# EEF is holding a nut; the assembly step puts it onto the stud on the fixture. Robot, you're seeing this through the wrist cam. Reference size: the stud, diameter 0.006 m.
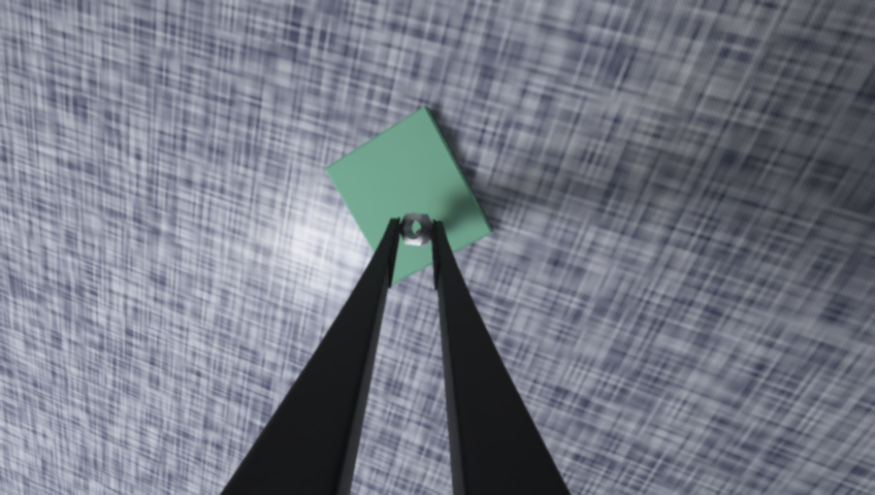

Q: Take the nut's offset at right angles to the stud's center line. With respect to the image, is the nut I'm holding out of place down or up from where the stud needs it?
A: up

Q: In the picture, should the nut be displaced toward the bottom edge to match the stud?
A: Yes

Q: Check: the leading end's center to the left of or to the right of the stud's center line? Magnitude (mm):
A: 0 mm

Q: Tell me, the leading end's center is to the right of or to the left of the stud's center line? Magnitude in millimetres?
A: 0 mm

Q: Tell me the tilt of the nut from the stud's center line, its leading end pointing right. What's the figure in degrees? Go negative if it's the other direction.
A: 20

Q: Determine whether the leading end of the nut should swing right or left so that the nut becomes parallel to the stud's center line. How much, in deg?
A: Left, 20 deg

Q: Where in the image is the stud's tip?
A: (421,237)

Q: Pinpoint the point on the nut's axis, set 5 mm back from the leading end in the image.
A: (412,229)

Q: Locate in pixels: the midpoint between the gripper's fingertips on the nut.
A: (416,228)

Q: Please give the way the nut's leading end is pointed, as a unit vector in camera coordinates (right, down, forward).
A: [0.44, -0.14, 0.89]

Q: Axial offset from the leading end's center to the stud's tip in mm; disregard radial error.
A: Unclear from nearly end-on: roughly 0 to 11 mm. A side view would settle it.

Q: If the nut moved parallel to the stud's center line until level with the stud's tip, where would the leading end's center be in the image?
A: (421,226)

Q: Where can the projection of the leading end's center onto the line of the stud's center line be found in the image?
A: (420,239)

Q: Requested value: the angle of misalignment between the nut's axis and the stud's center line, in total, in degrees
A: 20 deg
